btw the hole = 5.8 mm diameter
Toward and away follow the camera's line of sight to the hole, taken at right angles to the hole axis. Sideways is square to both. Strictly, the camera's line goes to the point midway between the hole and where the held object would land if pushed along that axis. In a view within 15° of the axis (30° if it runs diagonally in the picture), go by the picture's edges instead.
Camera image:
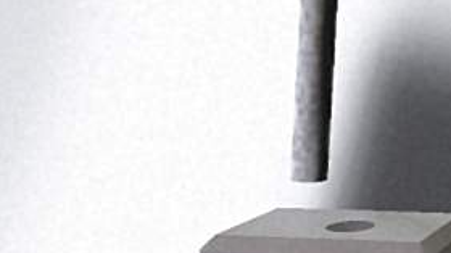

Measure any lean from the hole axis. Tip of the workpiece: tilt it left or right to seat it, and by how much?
Right by 3°

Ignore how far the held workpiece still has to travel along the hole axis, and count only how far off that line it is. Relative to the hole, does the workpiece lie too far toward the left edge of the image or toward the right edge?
It lies too far toward the left edge.

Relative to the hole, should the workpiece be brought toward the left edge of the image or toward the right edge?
It should be brought toward the right edge.

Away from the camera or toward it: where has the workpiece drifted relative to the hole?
Away from it

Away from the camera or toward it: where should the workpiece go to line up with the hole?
Toward it

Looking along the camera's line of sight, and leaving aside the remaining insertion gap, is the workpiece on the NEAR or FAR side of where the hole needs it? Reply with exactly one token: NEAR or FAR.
FAR
